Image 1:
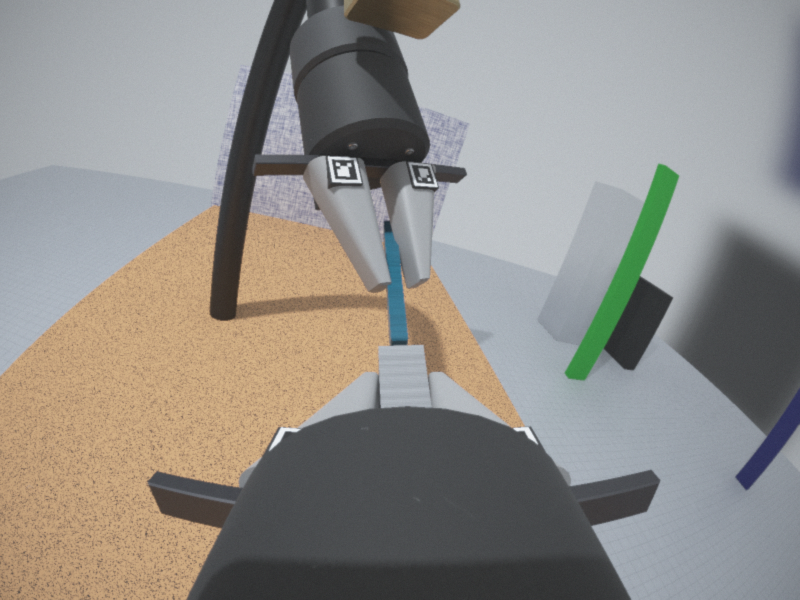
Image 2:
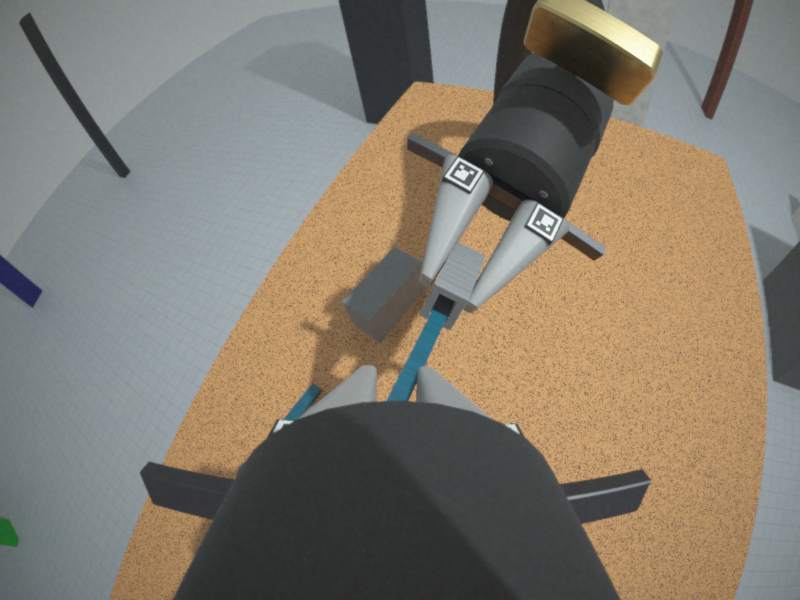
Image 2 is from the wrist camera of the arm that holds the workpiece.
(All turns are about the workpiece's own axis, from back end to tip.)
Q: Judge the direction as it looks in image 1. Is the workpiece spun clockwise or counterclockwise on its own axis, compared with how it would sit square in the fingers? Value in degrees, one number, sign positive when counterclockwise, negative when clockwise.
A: +15
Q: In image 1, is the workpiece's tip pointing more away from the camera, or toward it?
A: Toward
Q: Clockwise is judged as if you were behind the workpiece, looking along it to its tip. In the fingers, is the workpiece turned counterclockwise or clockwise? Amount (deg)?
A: 15° clockwise
